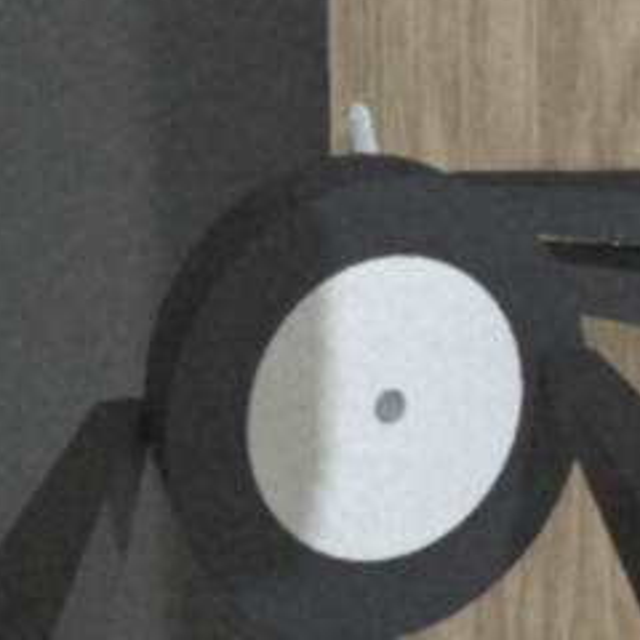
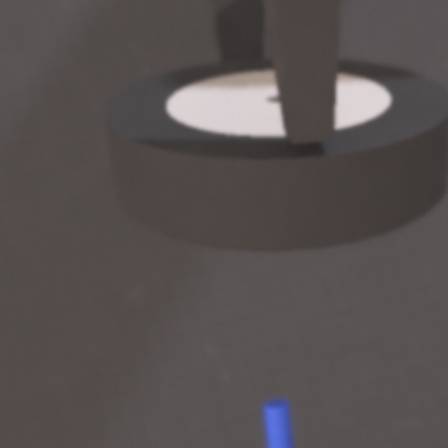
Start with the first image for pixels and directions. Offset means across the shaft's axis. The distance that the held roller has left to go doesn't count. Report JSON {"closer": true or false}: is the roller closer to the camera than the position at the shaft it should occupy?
{"closer": true}

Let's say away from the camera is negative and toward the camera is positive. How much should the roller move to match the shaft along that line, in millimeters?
-6.7 mm

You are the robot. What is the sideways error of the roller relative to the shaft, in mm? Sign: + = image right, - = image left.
-8.6 mm

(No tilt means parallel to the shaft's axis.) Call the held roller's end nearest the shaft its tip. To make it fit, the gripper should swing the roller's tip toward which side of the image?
Right
